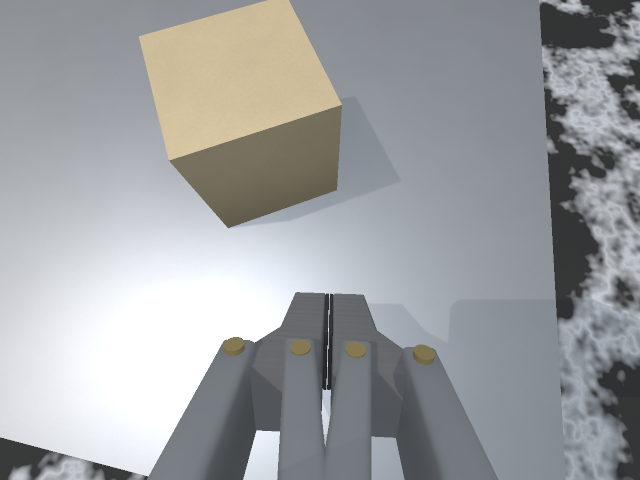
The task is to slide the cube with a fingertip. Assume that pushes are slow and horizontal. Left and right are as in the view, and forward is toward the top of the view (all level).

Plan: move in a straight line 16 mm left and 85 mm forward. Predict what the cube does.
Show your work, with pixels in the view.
The push goes from [328, 320] to [288, 110].
In the view, it goes mostly up.
The center of mass is at [253, 125].
The push's line passes right of the center of mass.
Pushing up, right of the center of mass, turns it counterclockwise.
Answer: It slides, and turns counterclockwise by about 25° (seen from above).

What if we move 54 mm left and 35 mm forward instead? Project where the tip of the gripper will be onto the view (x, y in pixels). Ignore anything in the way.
[180, 222]

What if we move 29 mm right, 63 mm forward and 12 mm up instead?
[410, 134]
